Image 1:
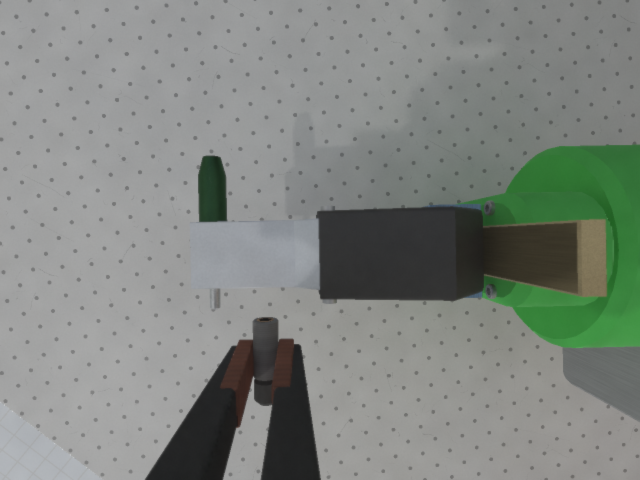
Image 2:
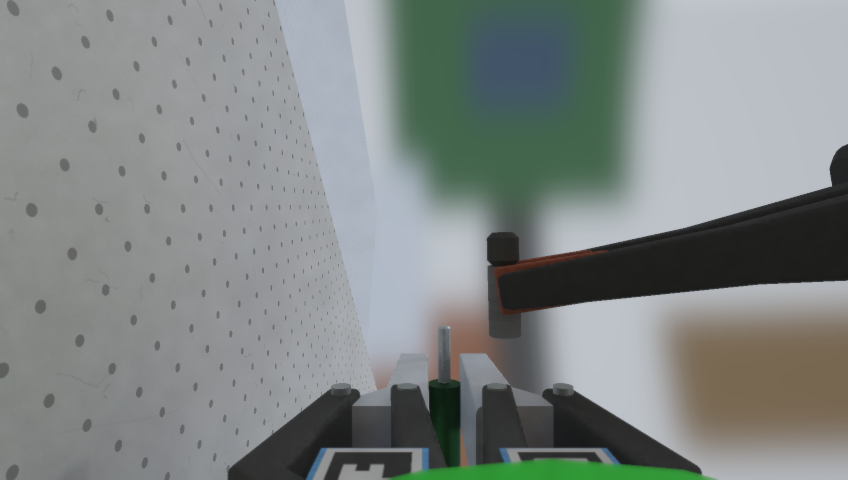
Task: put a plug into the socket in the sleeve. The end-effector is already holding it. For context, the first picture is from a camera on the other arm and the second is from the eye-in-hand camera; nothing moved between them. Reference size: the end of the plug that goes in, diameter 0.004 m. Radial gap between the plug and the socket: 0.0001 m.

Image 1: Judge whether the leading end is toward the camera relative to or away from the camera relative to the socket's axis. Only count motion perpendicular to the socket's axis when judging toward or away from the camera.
away

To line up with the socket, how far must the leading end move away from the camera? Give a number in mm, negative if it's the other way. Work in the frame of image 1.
-19

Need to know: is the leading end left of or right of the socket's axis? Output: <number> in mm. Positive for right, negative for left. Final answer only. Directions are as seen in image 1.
-17

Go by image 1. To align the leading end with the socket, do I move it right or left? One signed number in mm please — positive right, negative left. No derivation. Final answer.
17

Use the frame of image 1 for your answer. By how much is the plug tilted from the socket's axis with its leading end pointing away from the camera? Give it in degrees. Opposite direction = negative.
-1.4

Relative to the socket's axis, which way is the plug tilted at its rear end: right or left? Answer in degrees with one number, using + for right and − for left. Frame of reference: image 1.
0.0
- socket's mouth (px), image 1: (265, 319)
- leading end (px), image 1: (215, 308)
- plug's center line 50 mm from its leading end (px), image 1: (212, 177)
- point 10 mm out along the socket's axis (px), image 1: (264, 290)
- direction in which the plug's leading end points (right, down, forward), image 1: [0.02, 1.00, 0.01]
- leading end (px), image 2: (444, 326)
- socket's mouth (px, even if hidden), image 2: (505, 336)
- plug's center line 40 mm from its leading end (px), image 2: (444, 453)
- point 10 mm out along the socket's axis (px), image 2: (506, 373)
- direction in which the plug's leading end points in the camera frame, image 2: [0.00, -1.00, 0.00]
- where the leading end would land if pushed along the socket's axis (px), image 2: (444, 324)
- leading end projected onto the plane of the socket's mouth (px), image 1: (215, 310)

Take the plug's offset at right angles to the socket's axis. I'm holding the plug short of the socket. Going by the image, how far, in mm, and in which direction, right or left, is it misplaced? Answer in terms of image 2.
18 mm, left

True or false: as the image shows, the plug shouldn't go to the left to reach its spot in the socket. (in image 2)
True
